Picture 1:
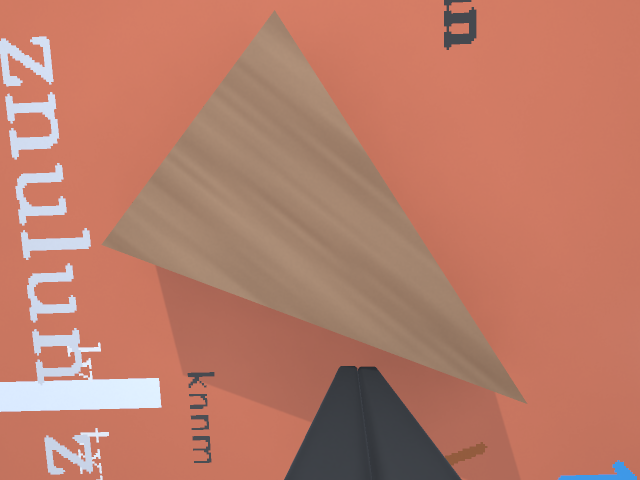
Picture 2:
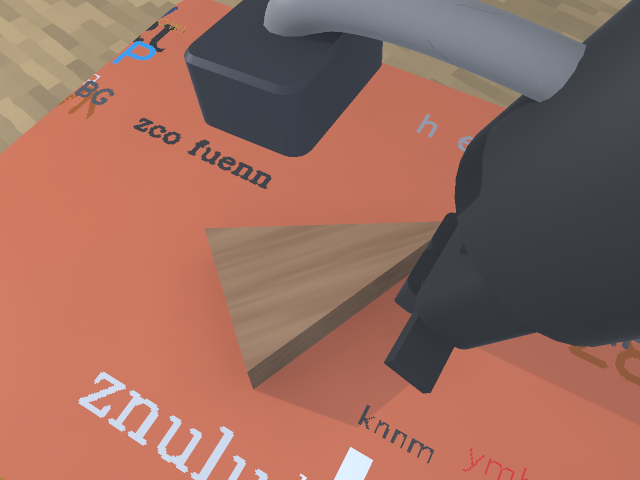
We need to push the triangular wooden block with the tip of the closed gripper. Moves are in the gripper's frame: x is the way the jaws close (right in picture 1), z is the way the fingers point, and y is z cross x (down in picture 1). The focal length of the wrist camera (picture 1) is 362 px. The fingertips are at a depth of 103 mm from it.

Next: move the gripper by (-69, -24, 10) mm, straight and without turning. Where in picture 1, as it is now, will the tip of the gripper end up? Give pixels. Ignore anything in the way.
(114, 281)

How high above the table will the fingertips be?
15 mm

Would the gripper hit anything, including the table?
No

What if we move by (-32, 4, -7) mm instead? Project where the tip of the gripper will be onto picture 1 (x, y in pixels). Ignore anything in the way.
(242, 404)

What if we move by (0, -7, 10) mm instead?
(355, 333)
